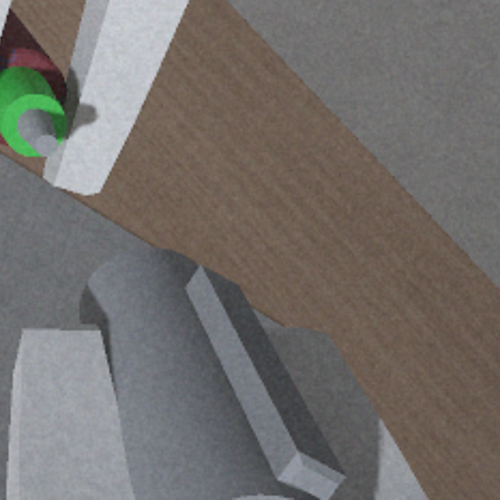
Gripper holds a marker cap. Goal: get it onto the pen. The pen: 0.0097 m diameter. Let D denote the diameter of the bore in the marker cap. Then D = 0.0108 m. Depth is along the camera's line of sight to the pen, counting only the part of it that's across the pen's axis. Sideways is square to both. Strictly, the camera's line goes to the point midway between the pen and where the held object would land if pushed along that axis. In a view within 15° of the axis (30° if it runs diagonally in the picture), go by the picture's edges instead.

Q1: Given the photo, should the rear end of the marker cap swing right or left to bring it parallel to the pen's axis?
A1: Right
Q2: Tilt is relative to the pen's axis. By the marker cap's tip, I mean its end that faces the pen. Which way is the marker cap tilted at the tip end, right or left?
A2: Right
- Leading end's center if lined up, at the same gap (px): (137, 295)
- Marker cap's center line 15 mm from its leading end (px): (192, 418)
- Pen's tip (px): (46, 145)
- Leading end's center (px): (147, 308)
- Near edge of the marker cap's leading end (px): (114, 254)
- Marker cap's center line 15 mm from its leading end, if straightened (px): (201, 397)
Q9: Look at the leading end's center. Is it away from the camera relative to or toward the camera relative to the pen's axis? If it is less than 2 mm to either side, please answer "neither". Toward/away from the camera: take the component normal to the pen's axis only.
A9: neither
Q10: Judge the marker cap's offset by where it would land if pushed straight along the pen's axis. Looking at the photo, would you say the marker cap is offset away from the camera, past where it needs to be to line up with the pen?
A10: Yes
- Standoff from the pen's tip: 41.7 mm
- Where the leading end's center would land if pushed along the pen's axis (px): (54, 154)
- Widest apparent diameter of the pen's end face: 23 px
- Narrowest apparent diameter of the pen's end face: 22 px
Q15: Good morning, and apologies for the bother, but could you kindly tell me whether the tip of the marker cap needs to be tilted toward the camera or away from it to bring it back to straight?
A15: Away
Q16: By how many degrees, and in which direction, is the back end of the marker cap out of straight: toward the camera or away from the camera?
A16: 5°, away from the camera
